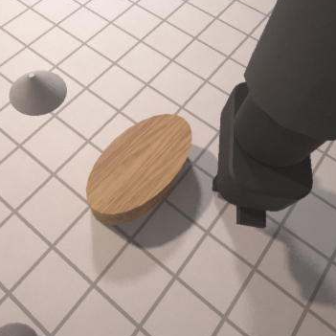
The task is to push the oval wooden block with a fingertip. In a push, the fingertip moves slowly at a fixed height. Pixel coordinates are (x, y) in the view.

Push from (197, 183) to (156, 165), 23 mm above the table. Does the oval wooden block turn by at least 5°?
Yes.
